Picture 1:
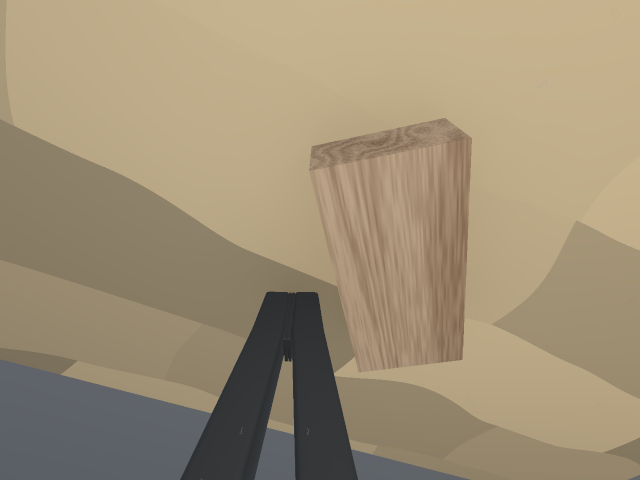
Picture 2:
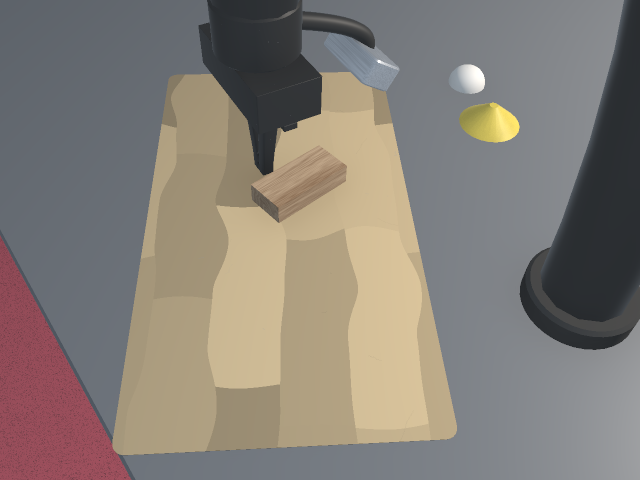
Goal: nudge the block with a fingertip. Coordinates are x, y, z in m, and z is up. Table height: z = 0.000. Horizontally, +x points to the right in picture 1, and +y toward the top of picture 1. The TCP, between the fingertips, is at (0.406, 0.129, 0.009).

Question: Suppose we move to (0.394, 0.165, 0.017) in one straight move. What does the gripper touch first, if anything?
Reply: Nothing

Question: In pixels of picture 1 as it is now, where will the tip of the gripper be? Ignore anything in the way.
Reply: (240, 230)

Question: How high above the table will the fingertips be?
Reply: 0.017 m
